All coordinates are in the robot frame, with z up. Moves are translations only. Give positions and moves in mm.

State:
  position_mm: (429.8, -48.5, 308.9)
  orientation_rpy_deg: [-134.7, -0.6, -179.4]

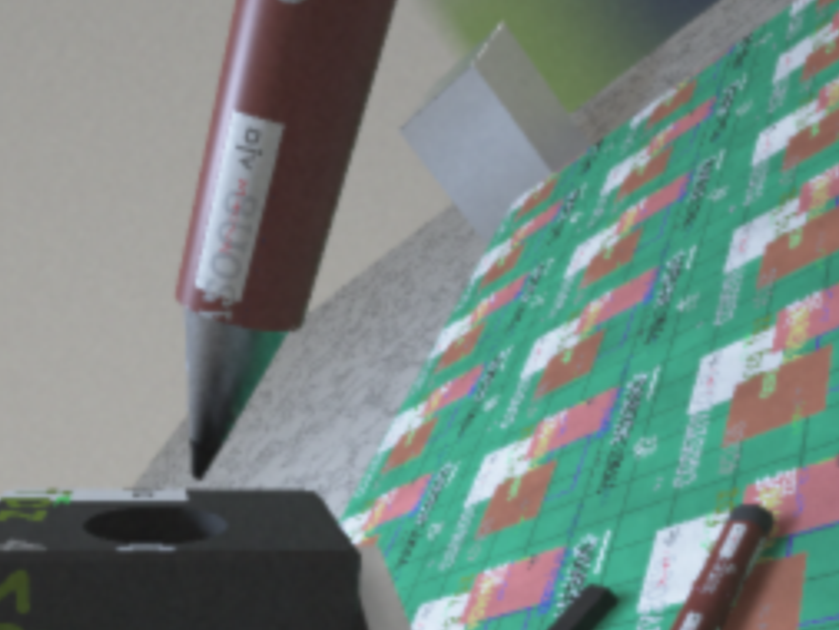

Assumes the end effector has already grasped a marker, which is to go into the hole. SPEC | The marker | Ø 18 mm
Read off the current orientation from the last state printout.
[-134.7, -0.6, -179.4]
